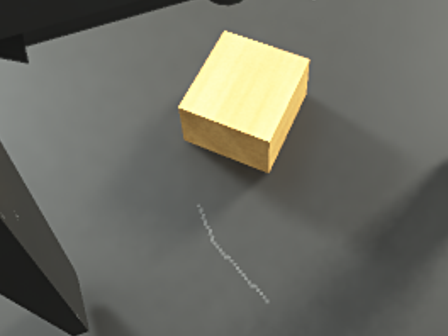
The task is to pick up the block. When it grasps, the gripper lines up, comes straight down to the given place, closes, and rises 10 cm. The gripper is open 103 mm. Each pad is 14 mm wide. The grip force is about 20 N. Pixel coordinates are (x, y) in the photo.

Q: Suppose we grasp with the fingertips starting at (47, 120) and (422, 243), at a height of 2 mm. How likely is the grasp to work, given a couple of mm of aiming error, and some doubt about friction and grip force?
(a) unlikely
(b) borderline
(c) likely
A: b
